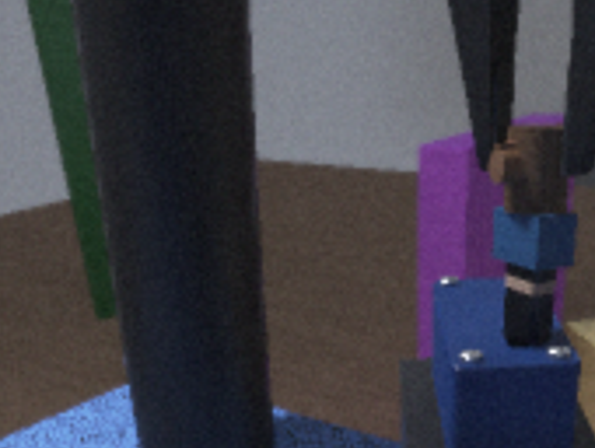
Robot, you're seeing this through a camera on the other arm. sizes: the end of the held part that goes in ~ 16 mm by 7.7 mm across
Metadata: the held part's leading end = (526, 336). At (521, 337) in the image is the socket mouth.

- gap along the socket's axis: 0.0006 m
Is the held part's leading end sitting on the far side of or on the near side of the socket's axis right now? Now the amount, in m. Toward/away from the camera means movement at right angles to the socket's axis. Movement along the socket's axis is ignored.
Hard to tell from this view: probably between 0.0120 m to the near side and 0.0010 m to the far side. I'd look again from closer, or from another side.
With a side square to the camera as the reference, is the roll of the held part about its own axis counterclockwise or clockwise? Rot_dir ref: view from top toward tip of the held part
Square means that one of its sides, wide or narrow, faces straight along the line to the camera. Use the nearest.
counterclockwise
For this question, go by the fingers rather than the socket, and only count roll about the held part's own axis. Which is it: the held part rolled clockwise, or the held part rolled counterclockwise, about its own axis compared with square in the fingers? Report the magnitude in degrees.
Can't tell exactly from this view: probably between 47 degrees clockwise and 19 degrees clockwise. A closer look or another angle would help.
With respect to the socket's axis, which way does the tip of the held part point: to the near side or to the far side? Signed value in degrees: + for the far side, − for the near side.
-4
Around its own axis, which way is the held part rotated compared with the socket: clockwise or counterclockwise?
counterclockwise
